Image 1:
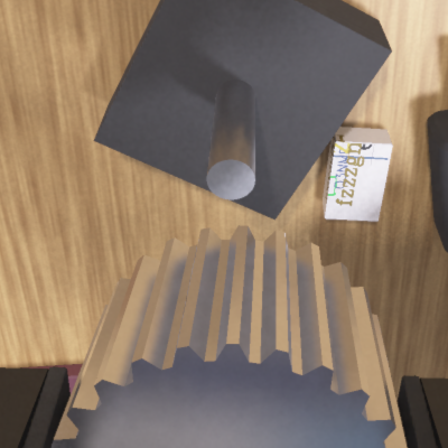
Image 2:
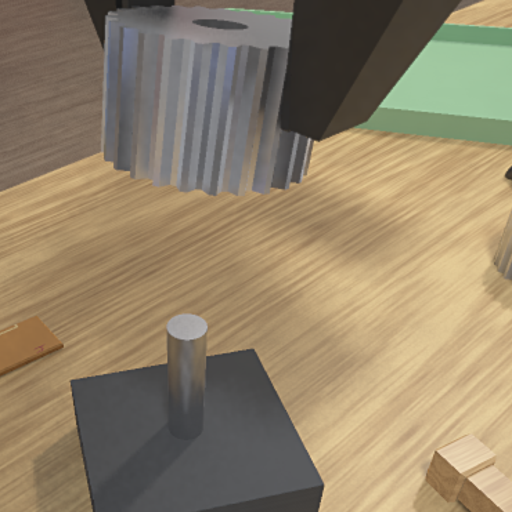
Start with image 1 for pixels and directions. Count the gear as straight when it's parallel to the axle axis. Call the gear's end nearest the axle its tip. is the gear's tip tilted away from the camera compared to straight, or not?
yes
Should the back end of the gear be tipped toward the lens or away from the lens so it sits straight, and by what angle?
Away from the lens, 9°
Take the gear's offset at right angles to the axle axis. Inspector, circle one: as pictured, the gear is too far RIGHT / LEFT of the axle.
Right
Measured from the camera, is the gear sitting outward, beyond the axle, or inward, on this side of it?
Inward
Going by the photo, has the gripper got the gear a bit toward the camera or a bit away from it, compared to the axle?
A bit toward the camera, 1.4 mm.
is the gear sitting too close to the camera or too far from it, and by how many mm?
too close to the camera, 1.4 mm
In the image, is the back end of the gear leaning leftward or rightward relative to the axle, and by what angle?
Leftward, 2°
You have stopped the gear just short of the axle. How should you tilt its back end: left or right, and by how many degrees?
Right, 2°
